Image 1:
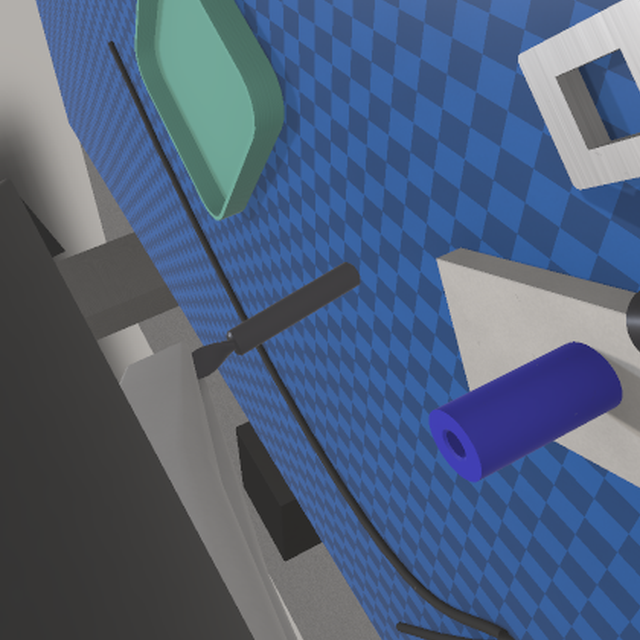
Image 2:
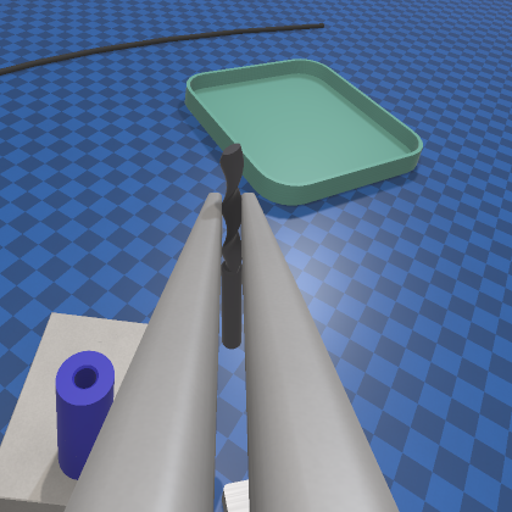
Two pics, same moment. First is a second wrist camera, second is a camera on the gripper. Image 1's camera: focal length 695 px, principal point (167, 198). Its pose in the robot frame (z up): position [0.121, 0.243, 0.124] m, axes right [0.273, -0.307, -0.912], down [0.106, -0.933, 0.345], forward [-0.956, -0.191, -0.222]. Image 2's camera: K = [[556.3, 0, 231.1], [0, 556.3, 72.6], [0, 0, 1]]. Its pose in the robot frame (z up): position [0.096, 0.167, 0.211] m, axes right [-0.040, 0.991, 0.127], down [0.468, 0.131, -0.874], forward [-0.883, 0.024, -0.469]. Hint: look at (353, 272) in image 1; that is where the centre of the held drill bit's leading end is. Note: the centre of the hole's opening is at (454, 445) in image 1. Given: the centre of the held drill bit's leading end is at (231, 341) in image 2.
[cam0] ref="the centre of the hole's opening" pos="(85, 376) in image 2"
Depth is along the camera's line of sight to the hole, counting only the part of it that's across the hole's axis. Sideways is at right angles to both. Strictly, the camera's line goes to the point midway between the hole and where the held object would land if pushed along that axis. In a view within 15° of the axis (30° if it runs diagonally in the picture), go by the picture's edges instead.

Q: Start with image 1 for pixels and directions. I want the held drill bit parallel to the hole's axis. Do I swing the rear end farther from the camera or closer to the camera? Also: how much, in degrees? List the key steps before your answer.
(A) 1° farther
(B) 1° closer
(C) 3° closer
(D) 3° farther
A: Leading end at (353, 272)
30 mm back along its center line: (244, 337)
If it were straight, that would be at (238, 322)
The difference has a component of 2.3 px farther from the camera
At about 1.25 px/mm, that's 2.3 / 1.25 = 1.8 mm
Its rear end leans asin(1.8 / 30) = 3° that way, so its leading end points closer to the camera
Answer: C
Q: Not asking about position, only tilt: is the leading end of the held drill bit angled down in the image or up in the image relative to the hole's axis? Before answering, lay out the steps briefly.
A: Leading end at (353, 272)
30 mm back along its center line: (244, 337)
If it were straight, that would be at (238, 322)
The difference has a component of 15.2 px down in the image
At about 4.56 px/mm, that's 15.2 / 4.56 = 3.3 mm
Its rear end leans asin(3.3 / 30) = 6° that way, so its leading end points up in the image
Answer: Up
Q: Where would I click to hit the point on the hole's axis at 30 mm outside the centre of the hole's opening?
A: (340, 503)
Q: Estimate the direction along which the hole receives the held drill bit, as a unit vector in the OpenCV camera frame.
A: [0.91, -0.35, 0.22]
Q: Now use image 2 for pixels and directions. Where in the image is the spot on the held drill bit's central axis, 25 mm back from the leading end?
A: (231, 285)
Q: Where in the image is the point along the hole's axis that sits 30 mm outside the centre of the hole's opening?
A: (85, 308)
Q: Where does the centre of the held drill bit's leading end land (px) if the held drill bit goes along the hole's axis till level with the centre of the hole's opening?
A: (229, 353)
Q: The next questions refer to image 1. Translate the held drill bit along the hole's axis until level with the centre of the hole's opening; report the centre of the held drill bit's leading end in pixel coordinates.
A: (374, 263)
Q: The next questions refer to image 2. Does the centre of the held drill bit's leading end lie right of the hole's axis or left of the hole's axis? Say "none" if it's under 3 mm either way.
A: Right
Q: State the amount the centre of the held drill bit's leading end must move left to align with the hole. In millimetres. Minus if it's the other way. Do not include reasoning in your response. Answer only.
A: 43.0
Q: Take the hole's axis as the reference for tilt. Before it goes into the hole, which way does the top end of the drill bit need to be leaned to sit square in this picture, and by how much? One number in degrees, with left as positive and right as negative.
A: -7°
